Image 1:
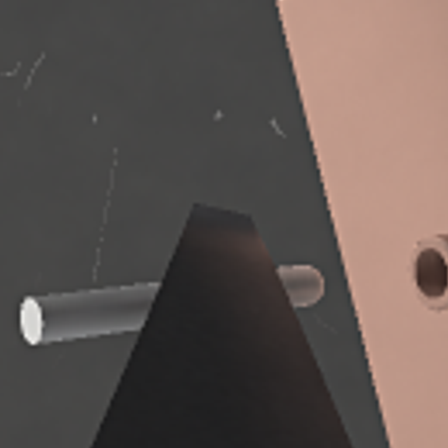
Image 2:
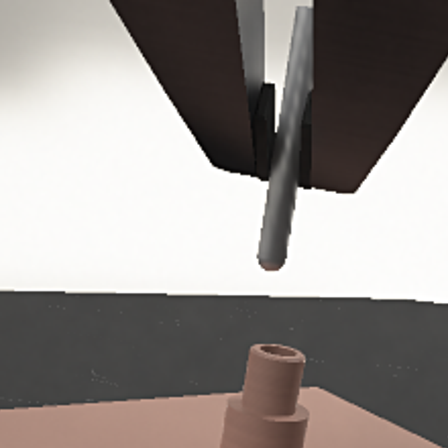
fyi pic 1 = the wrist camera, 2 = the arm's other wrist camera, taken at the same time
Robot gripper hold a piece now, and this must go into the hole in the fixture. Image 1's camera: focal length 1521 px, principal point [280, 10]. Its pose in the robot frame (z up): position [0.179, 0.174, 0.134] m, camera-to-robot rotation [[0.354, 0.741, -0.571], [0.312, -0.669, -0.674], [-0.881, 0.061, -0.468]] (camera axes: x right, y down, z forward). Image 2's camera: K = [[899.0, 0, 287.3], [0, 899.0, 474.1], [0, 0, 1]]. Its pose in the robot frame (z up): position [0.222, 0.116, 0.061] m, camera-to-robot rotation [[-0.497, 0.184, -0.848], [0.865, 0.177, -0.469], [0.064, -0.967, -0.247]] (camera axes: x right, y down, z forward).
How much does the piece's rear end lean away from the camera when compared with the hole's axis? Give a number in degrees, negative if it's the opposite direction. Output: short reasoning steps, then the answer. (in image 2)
If it were straight, the piece would be seen about 81° from end-on
It's seen about 81° from end-on
Its rear end leans 81 - 81 = 0°
Answer: 0

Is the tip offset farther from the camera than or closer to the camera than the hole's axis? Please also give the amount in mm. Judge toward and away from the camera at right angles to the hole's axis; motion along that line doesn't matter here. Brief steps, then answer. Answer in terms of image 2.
Image 2: tip at [269, 271], hole at [278, 350]
Image 1: tip at [319, 283], hole at [431, 273]
Let g be the gap along the axis, d the offset away from image 2's camera, and s the offset to the right in image 2
s ≈ -3.1 mm
In image 2 it looks 10.8 mm out along the axis: 0.97 g + 0.24 d = 10.8
In image 1 it looks -0.5 mm across the axis (down is positive): -0.51 d - 0.86 s = -0.5
Solving: g = 9.6 mm, d = 6.2 mm
Answer: 6.2 mm farther
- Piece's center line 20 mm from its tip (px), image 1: [157, 304]
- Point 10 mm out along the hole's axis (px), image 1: [358, 283]
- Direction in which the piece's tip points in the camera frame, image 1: [0.80, 0.01, 0.60]
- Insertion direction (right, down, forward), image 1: [0.80, 0.01, 0.60]
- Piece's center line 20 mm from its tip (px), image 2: [293, 122]
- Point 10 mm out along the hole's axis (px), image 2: [290, 279]
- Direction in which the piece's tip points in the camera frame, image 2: [-0.17, 0.92, 0.36]
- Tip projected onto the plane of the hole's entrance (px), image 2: [258, 337]
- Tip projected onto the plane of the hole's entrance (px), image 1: [388, 274]
